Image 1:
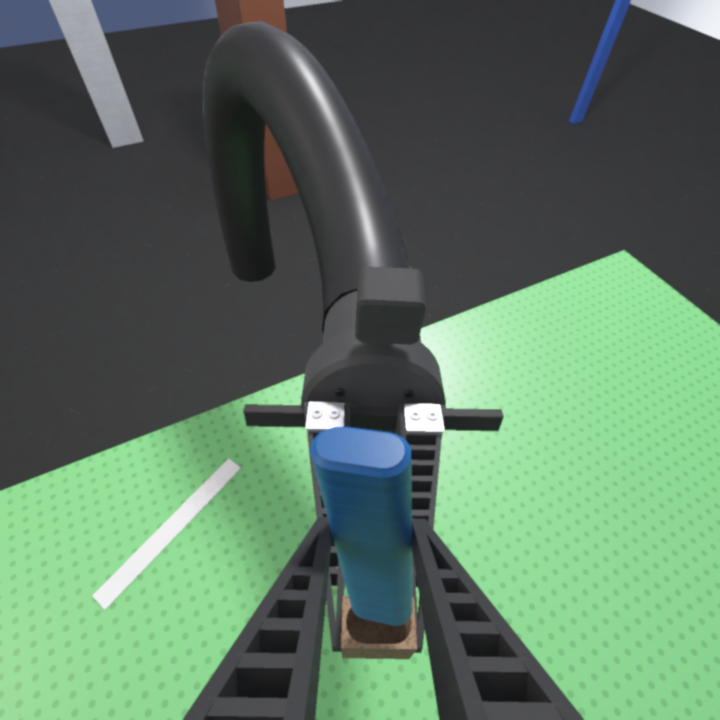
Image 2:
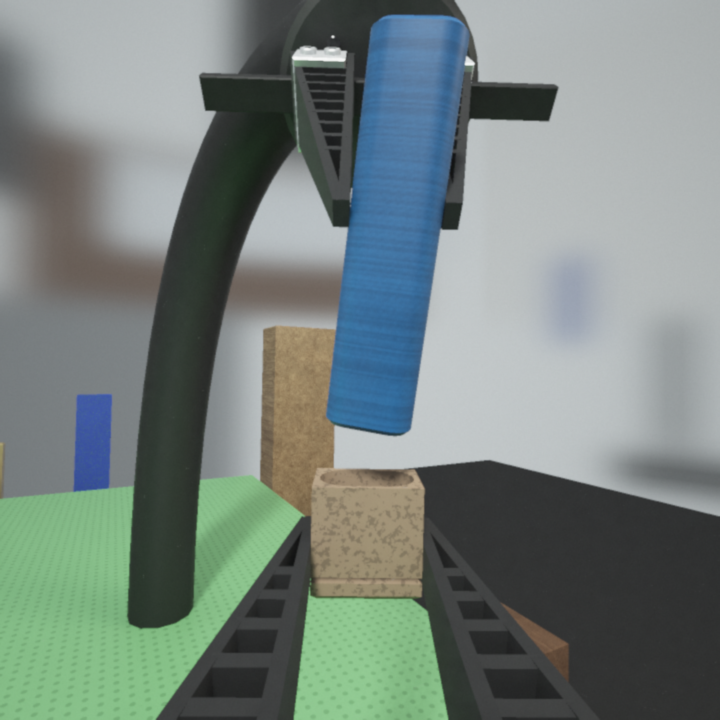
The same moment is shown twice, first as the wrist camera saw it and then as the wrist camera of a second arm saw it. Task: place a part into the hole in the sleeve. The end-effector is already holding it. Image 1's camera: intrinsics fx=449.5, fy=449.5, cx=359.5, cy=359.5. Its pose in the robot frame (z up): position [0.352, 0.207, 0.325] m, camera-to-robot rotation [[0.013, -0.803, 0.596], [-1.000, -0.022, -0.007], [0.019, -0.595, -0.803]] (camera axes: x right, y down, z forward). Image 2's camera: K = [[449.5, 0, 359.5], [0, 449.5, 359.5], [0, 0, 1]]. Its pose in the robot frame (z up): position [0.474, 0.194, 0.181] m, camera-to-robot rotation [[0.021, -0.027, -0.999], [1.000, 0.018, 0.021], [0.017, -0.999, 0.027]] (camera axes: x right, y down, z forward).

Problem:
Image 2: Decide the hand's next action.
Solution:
Tilt the part's tail end 6.1° left and 6.7° away from the camera, pivoting on its leading end. Turn it 12.0° counterclockwise, as seen from its tail end. Shift the part 2.2 mm away from the camera. Then slide it straight in.

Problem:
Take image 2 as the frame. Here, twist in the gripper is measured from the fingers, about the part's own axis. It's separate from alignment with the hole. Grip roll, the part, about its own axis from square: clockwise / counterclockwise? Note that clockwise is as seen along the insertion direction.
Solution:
Clockwise
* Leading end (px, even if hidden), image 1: [381, 605]
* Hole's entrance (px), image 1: [378, 621]
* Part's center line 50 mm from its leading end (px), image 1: [370, 527]
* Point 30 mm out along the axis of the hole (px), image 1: [384, 599]
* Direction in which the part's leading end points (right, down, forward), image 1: [0.08, 0.73, 0.68]
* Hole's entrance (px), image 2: [367, 477]
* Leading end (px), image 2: [367, 426]
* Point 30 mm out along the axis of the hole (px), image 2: [369, 346]
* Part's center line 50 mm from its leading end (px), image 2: [398, 193]
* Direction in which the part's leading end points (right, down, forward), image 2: [-0.12, 0.98, 0.16]
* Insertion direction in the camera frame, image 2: [-0.02, 1.00, 0.04]
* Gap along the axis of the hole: 12.2 mm
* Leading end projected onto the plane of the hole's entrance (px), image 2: [366, 480]
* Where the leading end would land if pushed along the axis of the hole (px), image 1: [379, 614]

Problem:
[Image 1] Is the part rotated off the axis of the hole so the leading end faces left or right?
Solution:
Right

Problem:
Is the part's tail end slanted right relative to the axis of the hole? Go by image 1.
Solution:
No

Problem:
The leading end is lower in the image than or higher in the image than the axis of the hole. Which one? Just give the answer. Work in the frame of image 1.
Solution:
Higher

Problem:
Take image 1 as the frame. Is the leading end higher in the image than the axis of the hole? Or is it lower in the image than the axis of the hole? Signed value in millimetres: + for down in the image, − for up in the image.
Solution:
-2.2

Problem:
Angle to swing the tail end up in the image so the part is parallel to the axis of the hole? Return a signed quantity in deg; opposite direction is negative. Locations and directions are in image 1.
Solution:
-7.0

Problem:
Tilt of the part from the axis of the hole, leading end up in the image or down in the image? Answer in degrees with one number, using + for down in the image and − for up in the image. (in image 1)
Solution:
+7.0
